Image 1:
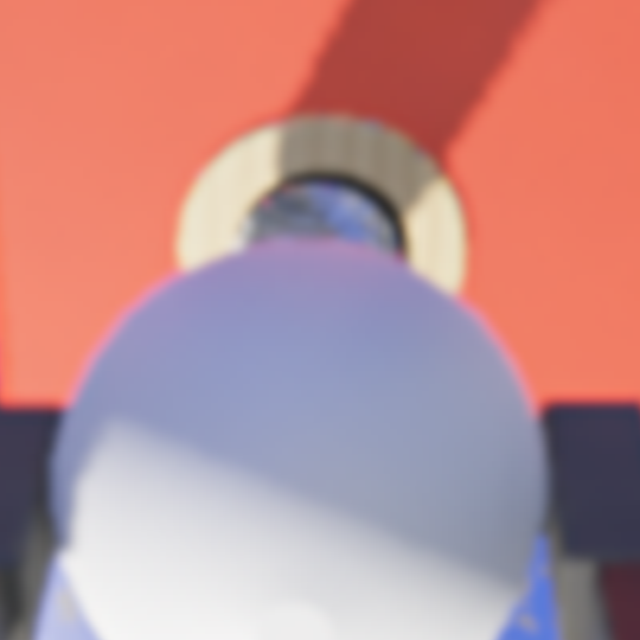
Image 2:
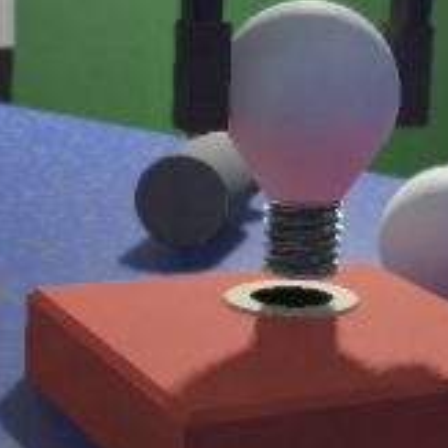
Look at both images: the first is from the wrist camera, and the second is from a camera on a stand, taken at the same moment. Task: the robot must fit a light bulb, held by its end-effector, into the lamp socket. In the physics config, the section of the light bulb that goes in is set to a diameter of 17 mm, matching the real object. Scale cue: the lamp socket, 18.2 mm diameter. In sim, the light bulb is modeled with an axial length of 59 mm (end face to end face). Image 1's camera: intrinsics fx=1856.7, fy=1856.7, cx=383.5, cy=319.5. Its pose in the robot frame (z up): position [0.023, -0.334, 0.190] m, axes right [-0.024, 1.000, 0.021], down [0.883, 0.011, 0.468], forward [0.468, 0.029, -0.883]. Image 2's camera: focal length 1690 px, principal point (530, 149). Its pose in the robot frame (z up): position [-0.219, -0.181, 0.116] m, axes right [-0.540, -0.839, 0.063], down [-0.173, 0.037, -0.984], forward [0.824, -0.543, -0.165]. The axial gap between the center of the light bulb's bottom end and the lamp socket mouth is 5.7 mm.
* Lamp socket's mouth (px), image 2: (291, 296)
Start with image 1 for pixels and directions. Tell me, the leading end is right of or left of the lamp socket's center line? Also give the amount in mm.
Left, 1 mm
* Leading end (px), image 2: (300, 272)
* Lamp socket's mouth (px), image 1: (323, 251)
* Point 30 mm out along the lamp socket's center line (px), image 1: (320, 401)
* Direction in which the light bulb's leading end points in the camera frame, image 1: [-0.01, -0.48, 0.88]
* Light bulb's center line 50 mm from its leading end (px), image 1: (297, 562)
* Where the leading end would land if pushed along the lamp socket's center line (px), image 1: (314, 233)
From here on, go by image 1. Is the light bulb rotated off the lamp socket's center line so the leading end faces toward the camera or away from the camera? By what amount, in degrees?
Toward, 1°
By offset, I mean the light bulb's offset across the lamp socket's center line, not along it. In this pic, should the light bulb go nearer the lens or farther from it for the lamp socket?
Farther
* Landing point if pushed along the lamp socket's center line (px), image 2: (299, 298)
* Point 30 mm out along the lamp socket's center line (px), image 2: (297, 160)
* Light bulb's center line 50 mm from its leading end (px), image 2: (311, 41)
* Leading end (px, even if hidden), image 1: (313, 258)
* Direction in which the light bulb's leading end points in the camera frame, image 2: [-0.06, 0.99, 0.14]
